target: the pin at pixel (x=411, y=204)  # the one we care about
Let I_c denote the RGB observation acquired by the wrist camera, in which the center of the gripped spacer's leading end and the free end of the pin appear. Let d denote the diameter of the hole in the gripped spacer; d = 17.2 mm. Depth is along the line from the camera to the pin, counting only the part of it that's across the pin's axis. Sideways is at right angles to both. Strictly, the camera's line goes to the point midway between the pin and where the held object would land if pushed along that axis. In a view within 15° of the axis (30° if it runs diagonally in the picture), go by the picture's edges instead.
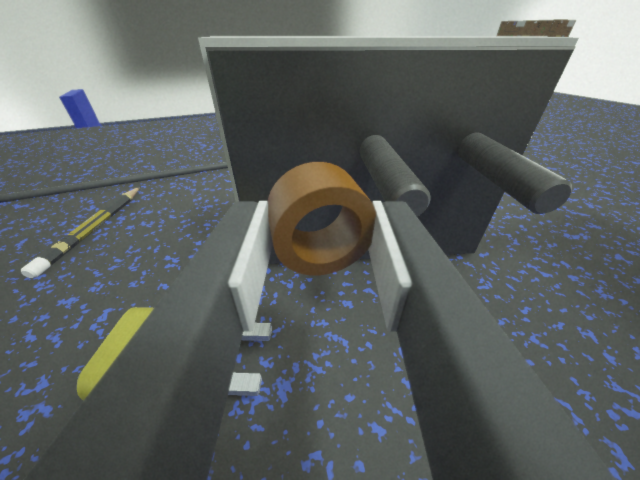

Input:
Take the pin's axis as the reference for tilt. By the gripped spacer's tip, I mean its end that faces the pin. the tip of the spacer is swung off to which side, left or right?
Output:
left
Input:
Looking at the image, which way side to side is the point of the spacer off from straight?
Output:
Left
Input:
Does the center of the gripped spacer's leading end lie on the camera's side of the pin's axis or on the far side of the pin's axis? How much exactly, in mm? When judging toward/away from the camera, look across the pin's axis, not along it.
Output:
16 mm to the camera's side
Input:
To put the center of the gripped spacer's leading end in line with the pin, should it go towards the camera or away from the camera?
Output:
Away
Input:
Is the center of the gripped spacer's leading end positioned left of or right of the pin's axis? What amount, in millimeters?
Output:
26 mm left
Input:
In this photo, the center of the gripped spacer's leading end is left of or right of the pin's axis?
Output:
Left
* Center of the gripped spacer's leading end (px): (313, 206)
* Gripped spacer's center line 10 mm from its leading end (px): (323, 226)
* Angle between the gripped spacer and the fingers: 15 degrees
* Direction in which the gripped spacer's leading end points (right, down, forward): [-0.26, -0.60, 0.76]
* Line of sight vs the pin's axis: 38 degrees
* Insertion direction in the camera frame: [-0.08, -0.62, 0.78]
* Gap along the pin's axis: 4 mm
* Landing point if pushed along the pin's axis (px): (312, 198)
